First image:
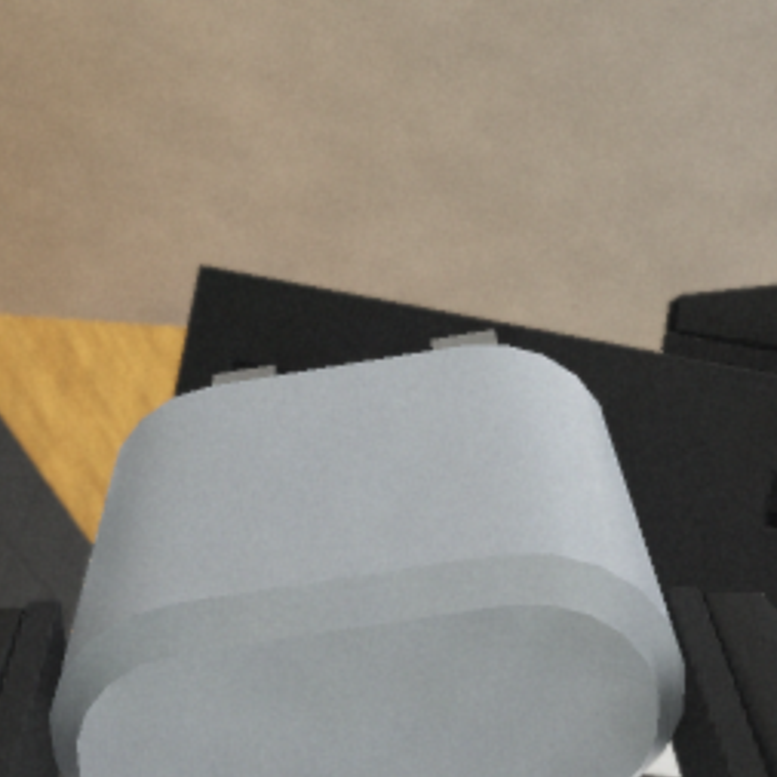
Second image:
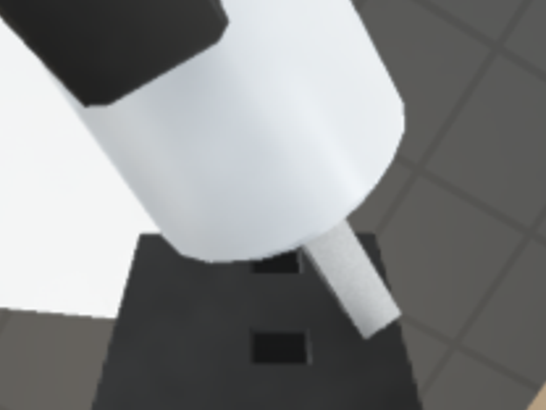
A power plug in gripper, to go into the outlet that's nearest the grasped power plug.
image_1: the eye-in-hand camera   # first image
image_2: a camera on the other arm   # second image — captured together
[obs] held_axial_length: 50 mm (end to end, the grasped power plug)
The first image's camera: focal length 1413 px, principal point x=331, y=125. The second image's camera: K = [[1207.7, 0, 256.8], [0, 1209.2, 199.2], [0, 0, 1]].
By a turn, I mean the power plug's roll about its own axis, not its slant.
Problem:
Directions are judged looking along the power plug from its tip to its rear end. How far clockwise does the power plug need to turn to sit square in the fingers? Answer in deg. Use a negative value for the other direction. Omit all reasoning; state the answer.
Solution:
-9
